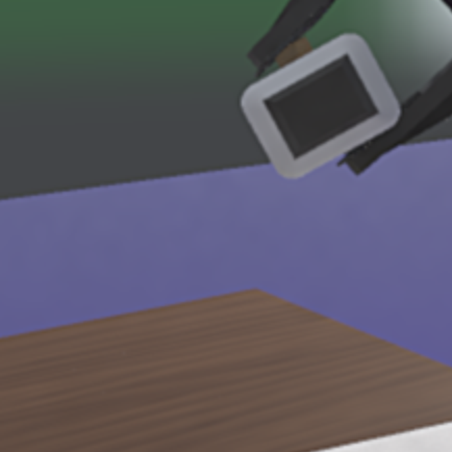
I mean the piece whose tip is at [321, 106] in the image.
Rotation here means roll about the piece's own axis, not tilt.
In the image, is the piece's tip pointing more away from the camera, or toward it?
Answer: Toward
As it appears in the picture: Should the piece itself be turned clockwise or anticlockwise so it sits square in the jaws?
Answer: Anticlockwise
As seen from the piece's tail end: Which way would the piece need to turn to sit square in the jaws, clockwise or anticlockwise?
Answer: Clockwise
